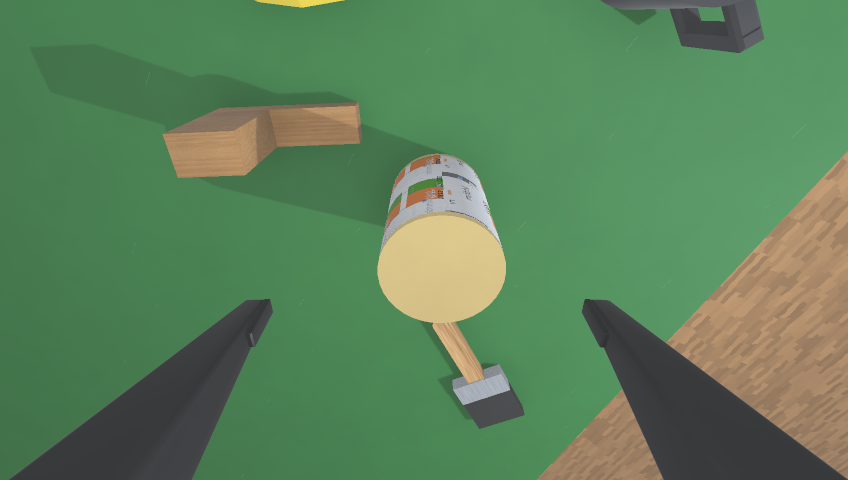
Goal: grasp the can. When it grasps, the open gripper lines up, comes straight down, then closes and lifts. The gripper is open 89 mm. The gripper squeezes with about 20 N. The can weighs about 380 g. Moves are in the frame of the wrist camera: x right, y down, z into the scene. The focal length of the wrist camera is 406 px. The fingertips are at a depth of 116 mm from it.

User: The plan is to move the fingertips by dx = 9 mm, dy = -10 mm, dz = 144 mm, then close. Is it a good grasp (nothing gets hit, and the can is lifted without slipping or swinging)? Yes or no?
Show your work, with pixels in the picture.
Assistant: Open fingertips: (370, 253) and (509, 253)
Their height above the table: 82 mm
Way in: clear.
The fingers overlap it by 28 mm from their tips.
Width at the pads: 73 mm
Once gripped, the pads press on it about 5° from head-on.
Weight: about 380 g
Center of mass: (439, 229), 7 mm horizontally from the middle of where it's gripped
The pads can hold that.
Answer: Yes
